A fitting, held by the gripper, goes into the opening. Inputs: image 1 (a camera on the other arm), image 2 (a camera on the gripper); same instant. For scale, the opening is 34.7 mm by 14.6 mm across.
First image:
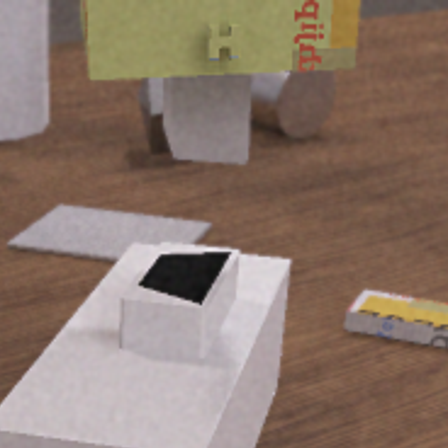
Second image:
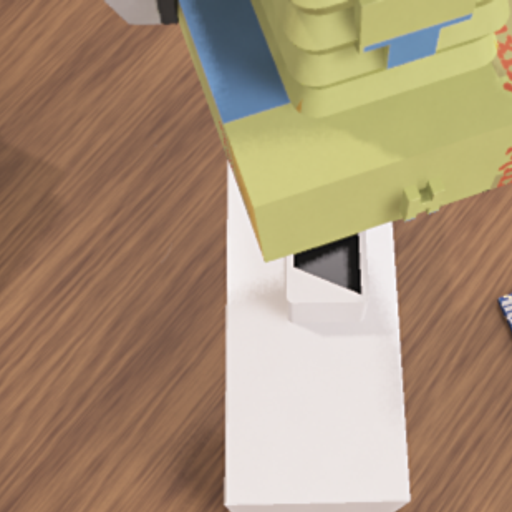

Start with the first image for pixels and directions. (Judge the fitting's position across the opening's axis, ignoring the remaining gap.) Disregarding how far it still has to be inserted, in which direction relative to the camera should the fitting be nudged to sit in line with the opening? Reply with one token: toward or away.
toward

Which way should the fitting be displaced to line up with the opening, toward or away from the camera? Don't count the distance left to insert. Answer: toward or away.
toward

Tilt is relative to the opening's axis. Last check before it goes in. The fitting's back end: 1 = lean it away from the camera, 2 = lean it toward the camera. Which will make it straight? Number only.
1

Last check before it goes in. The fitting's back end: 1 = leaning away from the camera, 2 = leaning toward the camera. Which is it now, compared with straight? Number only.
2

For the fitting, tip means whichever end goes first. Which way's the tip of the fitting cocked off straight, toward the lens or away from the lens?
Away

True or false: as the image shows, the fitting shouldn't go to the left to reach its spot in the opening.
False

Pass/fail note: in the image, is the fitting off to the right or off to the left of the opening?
Off to the right

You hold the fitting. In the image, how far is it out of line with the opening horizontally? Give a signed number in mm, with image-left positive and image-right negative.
-2 mm

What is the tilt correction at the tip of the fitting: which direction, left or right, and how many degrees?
Left, 2.9°
